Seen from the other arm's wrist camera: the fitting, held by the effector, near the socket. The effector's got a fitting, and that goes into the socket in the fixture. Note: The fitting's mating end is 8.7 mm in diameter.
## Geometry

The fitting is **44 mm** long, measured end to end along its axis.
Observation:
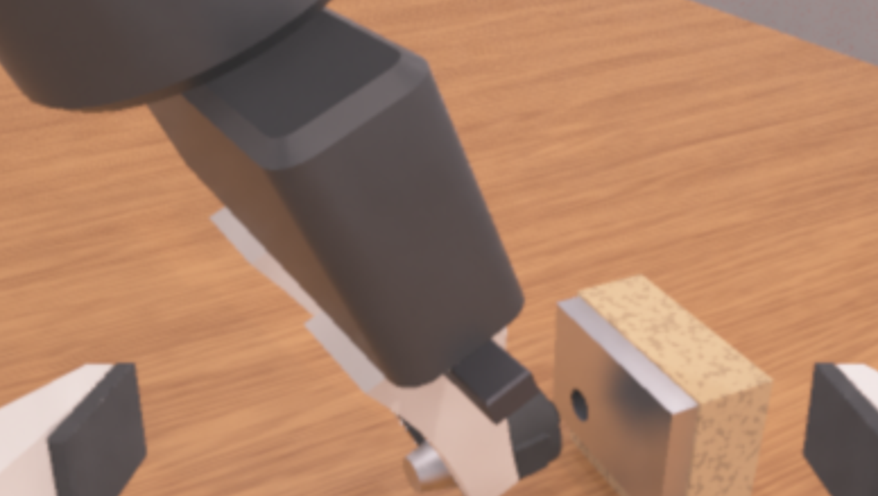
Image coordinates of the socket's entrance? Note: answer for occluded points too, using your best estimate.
[579, 405]
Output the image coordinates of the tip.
[551, 413]
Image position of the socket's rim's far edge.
[573, 407]
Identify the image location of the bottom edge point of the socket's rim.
[584, 420]
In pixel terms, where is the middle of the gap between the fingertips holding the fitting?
[463, 460]
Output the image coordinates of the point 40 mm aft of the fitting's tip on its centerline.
[425, 469]
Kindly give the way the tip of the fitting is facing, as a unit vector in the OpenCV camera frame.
[0.85, -0.32, 0.42]
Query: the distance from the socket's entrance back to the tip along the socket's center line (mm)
9.6 mm
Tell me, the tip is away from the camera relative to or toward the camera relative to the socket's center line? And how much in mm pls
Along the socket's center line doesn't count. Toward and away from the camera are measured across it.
toward, 1.8 mm
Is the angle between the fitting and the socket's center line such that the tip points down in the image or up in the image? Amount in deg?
up, 6°
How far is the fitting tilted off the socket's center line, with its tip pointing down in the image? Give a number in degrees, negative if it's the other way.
-6
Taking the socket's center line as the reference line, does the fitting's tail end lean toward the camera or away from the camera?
toward
